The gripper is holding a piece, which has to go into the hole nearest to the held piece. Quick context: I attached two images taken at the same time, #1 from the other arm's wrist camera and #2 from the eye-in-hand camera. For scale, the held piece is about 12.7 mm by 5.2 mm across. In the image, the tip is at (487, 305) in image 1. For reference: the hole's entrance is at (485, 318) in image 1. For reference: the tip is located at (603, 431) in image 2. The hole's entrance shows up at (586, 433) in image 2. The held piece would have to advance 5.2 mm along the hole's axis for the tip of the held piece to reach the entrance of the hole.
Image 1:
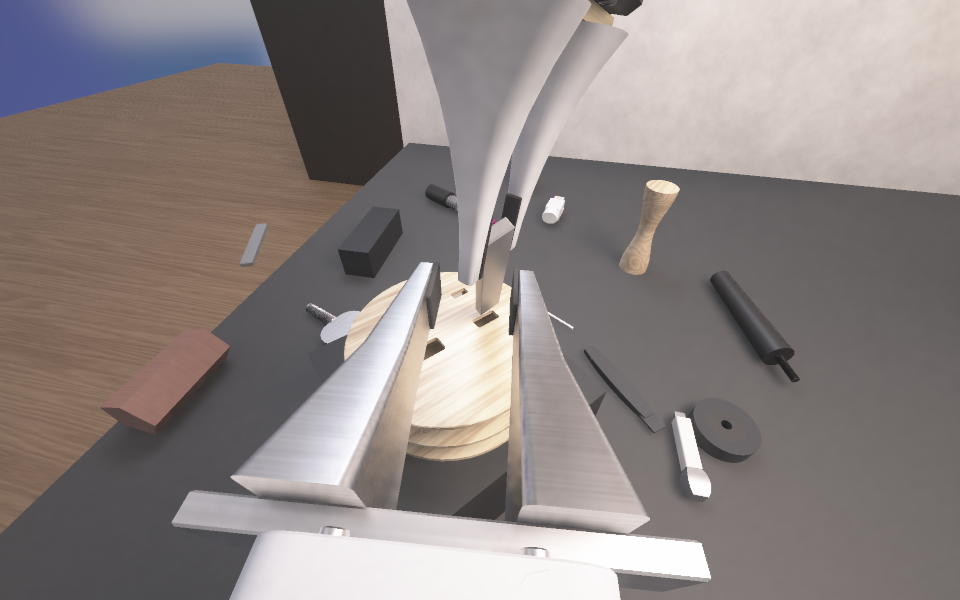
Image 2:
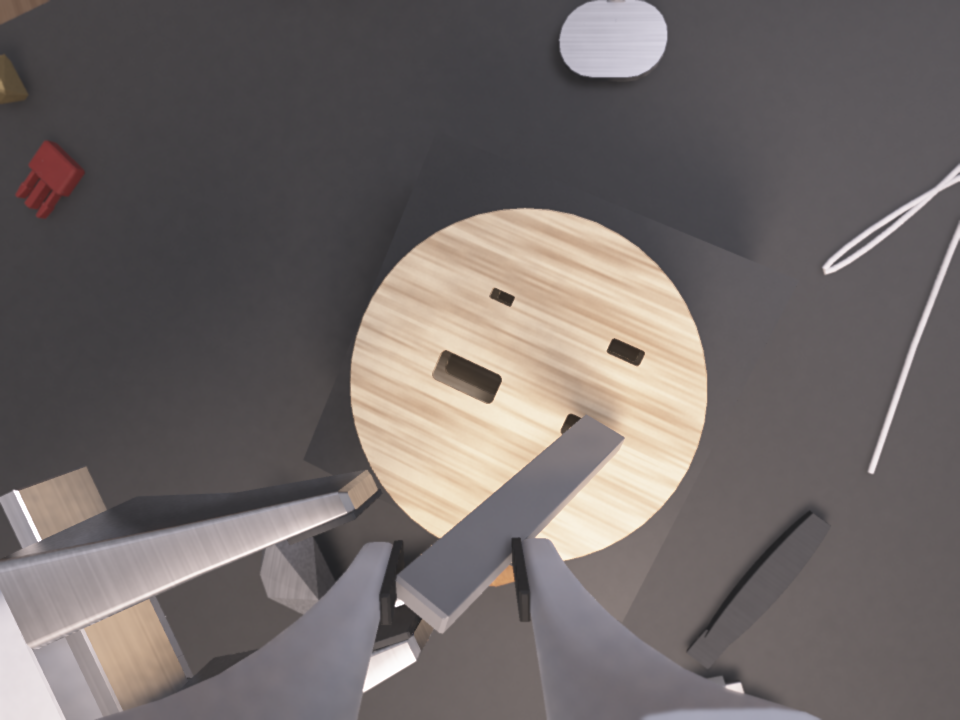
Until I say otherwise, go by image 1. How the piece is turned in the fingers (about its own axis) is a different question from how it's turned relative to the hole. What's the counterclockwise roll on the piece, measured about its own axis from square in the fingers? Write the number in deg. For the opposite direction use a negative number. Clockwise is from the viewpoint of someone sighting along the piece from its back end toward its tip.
-19
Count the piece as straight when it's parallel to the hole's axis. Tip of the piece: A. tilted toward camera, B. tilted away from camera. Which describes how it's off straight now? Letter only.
B
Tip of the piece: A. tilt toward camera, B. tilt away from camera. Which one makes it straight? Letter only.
A
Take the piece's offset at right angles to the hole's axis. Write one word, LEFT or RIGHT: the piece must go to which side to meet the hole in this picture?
LEFT
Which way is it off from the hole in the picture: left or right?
Right
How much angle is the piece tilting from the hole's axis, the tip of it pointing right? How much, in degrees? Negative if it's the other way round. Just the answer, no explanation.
-1
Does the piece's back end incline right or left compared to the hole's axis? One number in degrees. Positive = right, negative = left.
1
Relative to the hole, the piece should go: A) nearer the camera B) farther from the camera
A
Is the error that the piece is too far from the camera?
Yes
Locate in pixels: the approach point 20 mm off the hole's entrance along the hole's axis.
(486, 291)
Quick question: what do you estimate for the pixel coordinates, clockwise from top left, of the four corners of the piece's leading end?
(476, 308), (493, 297), (497, 302), (481, 314)
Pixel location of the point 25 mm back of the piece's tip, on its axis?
(488, 290)
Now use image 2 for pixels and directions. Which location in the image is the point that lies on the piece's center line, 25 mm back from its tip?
(562, 470)
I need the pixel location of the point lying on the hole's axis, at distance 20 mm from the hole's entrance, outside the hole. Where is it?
(585, 448)
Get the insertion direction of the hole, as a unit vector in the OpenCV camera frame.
[0.19, -0.09, 0.98]
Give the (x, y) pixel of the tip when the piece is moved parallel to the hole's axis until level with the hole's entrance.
(602, 428)
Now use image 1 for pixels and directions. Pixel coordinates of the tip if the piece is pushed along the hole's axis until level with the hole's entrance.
(487, 312)
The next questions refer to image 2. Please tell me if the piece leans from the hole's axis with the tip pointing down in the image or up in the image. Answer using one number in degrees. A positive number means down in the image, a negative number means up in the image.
-14
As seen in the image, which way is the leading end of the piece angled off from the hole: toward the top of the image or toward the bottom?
top
